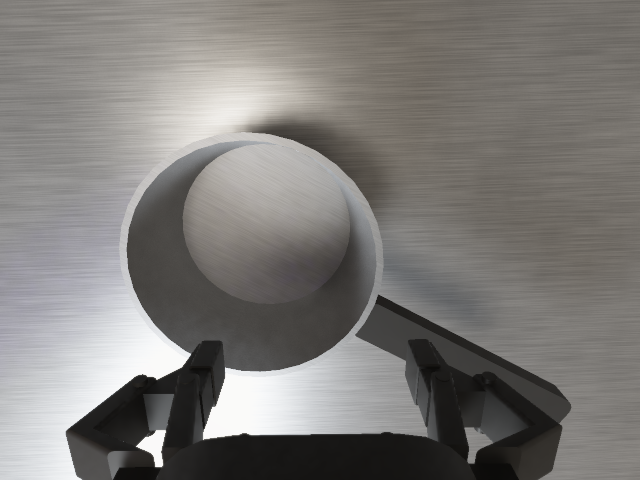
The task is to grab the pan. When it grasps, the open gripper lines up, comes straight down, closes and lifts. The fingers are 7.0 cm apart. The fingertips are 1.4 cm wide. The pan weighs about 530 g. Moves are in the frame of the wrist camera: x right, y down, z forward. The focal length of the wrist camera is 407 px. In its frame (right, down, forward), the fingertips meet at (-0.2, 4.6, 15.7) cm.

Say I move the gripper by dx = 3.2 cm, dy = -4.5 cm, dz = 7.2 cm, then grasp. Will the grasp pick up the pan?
Yes.

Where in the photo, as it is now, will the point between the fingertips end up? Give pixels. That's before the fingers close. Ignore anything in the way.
(373, 240)

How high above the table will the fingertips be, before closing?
3.5 cm
